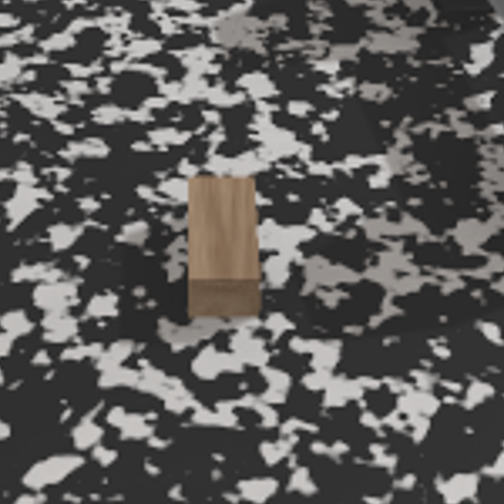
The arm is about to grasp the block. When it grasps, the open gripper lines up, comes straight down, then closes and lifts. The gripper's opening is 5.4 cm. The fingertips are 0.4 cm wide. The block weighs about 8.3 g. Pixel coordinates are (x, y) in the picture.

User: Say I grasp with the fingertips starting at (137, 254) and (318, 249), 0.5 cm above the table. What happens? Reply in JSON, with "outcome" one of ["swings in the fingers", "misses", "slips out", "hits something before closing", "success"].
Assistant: {"outcome": "success"}
